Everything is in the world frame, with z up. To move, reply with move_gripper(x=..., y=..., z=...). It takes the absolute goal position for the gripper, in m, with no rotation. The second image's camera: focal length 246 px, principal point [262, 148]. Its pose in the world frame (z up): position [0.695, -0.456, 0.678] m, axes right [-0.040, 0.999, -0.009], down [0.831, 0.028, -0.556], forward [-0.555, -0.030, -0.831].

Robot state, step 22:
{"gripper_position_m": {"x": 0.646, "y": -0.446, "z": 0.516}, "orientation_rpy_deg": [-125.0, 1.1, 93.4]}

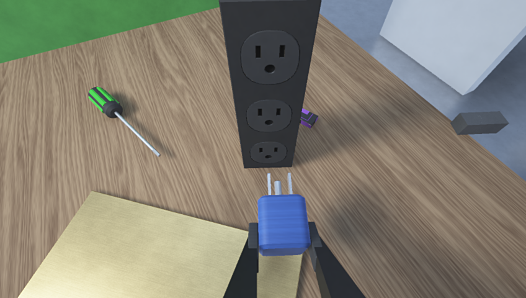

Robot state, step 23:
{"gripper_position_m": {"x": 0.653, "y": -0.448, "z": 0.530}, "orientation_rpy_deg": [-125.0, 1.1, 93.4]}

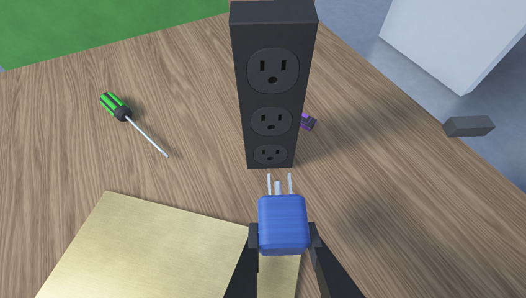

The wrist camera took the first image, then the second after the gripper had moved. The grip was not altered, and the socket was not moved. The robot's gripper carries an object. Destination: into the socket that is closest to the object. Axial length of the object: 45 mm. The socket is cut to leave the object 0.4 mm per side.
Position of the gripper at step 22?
{"x": 0.646, "y": -0.446, "z": 0.516}
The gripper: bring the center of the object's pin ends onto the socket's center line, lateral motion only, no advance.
move_gripper(x=0.653, y=-0.450, z=0.527)
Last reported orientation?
[-125.0, 1.1, 93.4]
